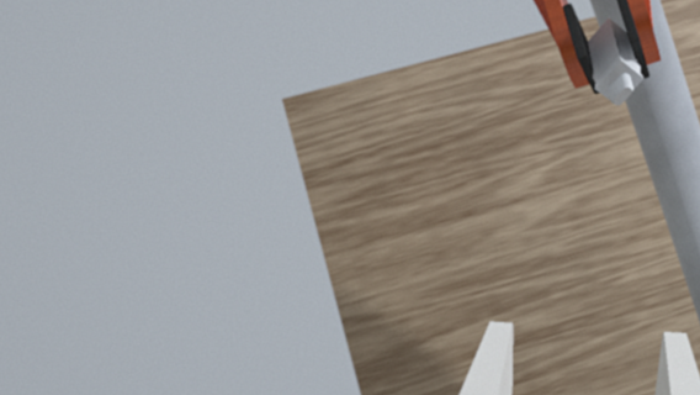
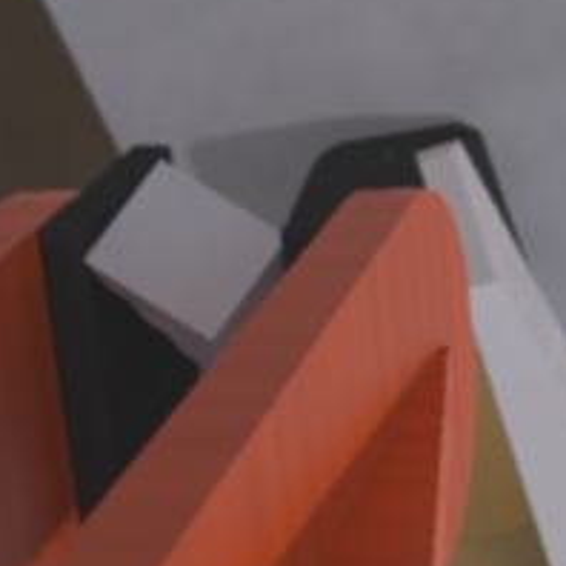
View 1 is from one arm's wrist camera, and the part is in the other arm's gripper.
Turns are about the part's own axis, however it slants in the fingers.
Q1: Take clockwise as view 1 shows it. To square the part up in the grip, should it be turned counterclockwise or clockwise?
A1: Clockwise
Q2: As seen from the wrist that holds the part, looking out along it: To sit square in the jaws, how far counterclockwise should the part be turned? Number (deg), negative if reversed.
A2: 31.3
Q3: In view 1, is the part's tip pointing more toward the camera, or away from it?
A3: Toward
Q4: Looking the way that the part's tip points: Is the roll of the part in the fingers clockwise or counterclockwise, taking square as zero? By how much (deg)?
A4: Clockwise, 31.3°
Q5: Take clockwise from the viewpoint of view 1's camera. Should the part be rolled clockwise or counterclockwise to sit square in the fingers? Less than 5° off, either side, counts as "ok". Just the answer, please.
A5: Clockwise
